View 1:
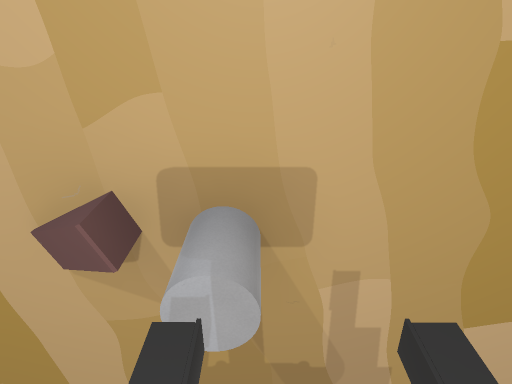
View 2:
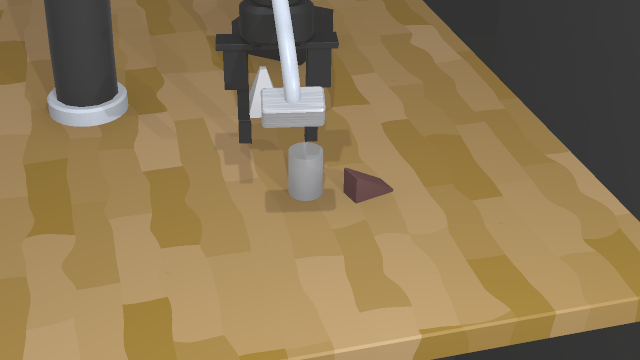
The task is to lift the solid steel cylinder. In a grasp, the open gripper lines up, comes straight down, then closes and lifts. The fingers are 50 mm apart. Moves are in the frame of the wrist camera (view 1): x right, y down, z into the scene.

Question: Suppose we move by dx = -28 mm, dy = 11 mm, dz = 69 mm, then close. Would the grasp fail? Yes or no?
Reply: Yes
